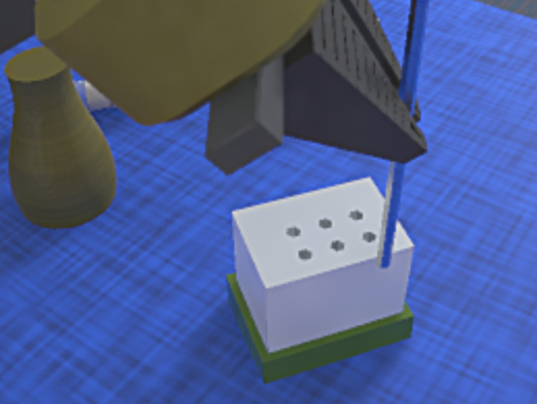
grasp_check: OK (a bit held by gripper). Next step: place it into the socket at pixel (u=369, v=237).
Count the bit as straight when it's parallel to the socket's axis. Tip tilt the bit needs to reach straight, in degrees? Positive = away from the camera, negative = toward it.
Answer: +2°
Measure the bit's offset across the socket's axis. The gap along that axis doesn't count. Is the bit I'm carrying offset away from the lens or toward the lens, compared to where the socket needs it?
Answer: It's offset toward the lens.
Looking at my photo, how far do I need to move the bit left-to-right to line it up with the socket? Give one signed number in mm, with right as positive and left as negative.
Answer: -5 mm
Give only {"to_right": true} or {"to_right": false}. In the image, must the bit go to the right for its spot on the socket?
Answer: {"to_right": false}
